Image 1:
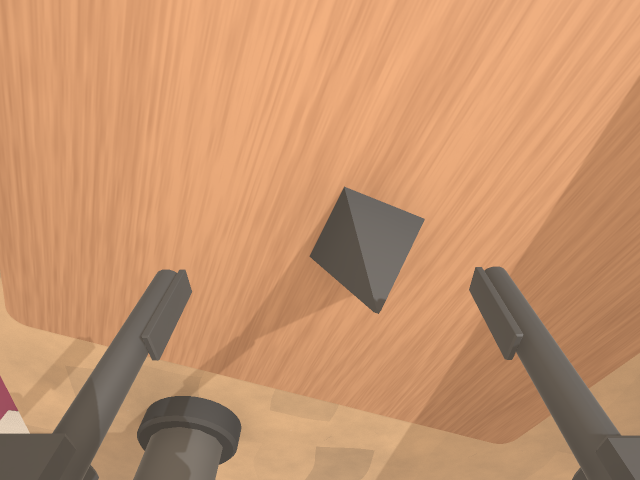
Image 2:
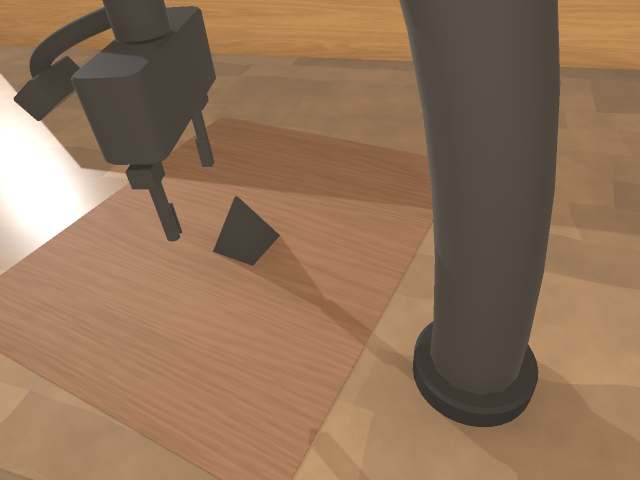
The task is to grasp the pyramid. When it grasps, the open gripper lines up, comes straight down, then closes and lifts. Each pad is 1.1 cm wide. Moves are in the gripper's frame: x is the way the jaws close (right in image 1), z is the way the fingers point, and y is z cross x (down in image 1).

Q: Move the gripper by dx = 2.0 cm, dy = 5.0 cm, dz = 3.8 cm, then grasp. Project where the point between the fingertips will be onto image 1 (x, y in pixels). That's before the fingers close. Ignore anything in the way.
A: (367, 305)

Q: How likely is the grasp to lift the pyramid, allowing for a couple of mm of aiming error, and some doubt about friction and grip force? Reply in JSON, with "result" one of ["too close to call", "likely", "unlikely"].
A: {"result": "unlikely"}

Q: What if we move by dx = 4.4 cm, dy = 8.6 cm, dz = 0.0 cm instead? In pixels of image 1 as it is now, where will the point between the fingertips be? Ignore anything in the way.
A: (419, 411)
